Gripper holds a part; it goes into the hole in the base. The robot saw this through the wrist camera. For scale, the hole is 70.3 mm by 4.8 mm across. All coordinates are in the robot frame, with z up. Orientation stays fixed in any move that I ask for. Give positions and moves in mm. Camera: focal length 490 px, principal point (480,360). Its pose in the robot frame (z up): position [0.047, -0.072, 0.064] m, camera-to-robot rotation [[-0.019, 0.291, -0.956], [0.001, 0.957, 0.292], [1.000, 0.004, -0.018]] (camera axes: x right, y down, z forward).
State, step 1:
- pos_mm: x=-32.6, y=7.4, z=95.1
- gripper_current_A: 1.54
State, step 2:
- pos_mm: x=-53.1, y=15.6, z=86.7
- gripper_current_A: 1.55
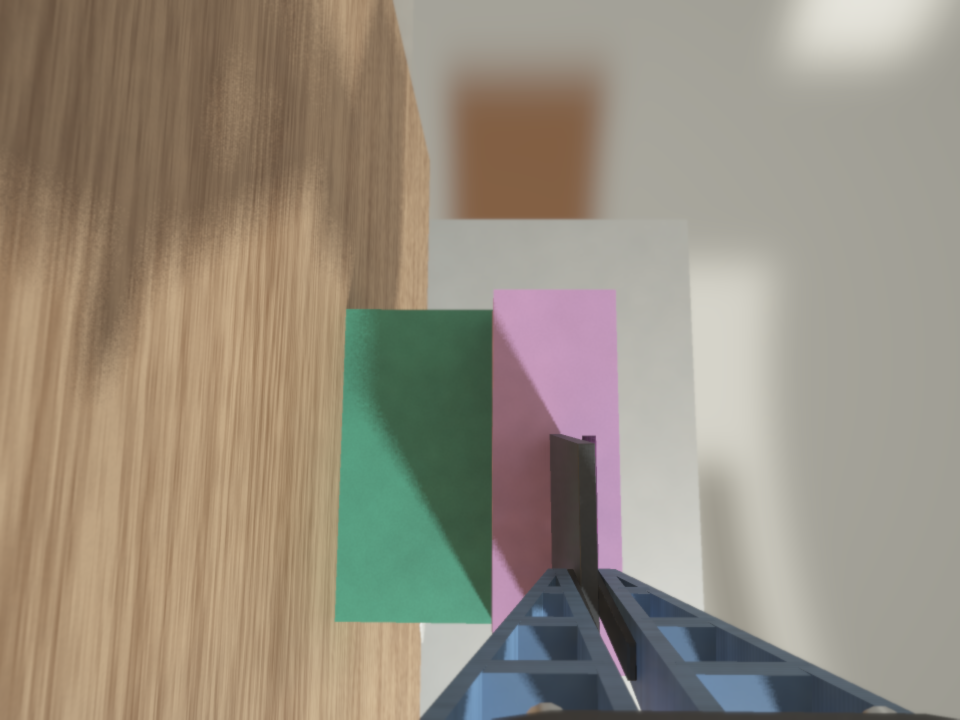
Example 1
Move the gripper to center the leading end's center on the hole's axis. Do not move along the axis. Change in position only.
x=0.3, y=0.7, z=11.2

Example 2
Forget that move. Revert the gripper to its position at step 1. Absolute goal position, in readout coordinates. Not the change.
x=-32.6, y=7.4, z=95.1

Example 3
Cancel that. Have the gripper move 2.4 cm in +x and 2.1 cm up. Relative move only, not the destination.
x=24.0, y=0.0, z=21.0
